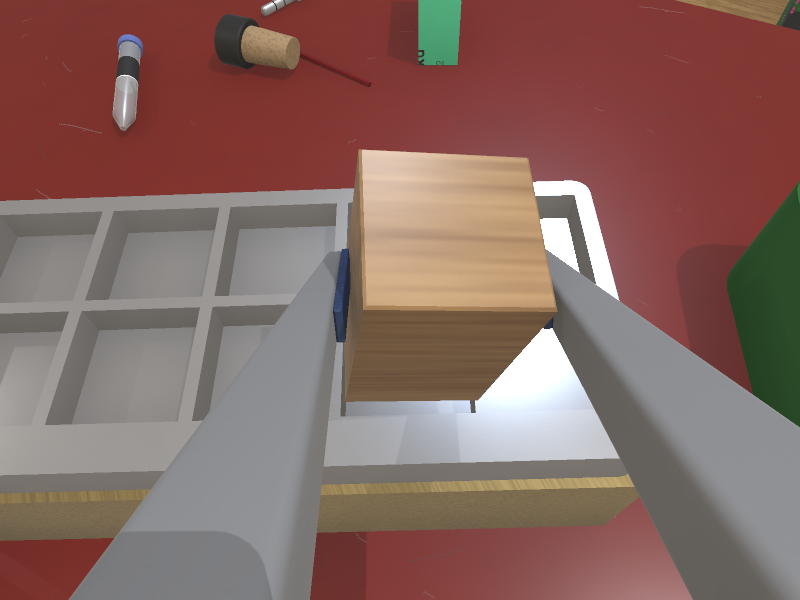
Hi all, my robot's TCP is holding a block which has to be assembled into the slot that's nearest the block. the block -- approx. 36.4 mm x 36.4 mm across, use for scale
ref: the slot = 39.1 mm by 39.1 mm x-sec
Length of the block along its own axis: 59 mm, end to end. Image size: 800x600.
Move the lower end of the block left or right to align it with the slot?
left
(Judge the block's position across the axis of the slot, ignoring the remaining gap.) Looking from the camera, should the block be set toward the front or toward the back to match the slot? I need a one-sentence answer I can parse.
It should be set toward the back.
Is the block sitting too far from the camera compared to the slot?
No
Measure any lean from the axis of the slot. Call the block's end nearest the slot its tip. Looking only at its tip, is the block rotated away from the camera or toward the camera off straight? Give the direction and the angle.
Away from the camera, 7°
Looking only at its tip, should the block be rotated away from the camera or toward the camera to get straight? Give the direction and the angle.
Toward the camera, 7°
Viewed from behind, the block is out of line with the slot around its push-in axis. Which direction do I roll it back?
Clockwise
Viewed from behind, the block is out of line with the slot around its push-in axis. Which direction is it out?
Counterclockwise
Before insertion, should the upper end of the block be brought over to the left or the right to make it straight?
left
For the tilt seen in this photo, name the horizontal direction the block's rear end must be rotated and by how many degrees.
Left, 9°
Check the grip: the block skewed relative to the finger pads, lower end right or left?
left
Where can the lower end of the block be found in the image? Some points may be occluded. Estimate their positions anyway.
[408, 339]
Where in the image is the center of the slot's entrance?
[406, 354]
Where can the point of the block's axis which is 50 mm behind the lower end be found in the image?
[444, 248]
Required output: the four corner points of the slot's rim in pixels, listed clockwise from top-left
[344, 302], [464, 298], [475, 412], [340, 416]
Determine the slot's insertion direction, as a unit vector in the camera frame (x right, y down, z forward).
[0.03, 0.54, 0.84]
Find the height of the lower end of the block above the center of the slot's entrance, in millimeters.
13.9 mm
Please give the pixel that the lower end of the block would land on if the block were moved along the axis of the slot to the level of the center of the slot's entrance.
[409, 361]
